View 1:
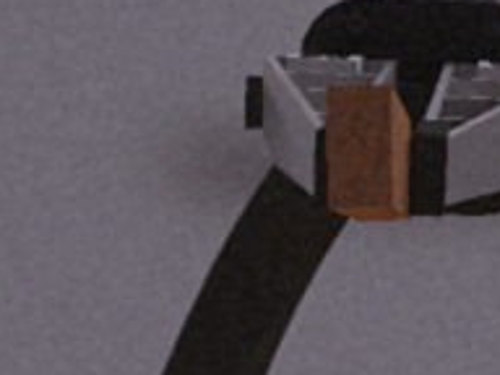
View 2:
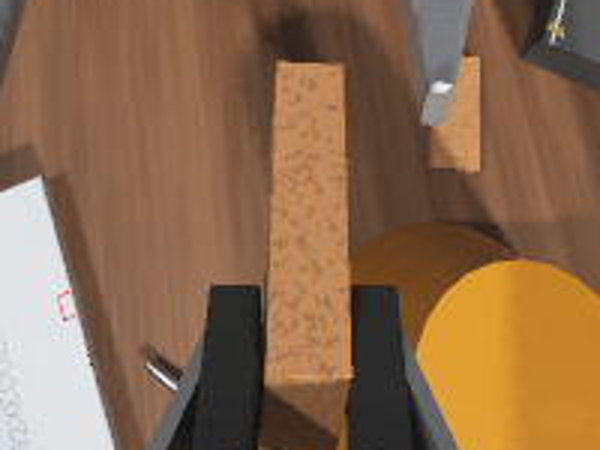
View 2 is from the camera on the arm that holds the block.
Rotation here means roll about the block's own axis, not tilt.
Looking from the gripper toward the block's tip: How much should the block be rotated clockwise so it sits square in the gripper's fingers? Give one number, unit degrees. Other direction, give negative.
-4
